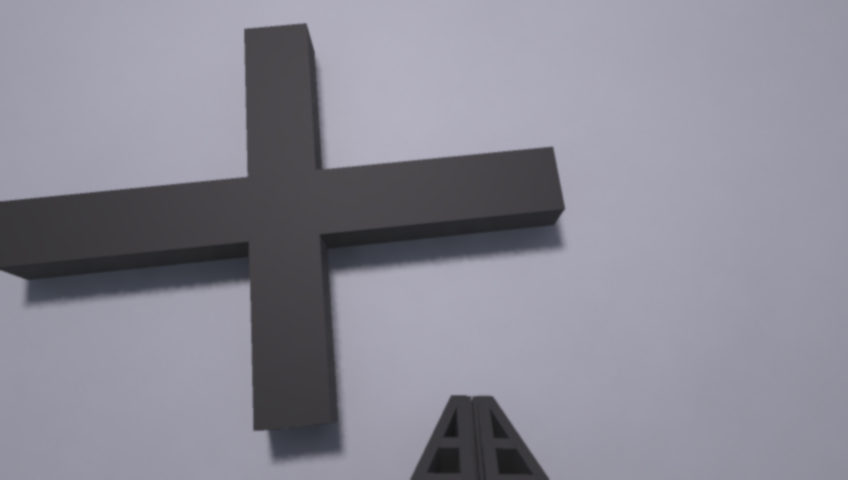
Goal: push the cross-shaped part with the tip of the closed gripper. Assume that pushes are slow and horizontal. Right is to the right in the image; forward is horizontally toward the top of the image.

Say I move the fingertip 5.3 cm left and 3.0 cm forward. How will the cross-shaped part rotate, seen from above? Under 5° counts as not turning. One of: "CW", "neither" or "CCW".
CW
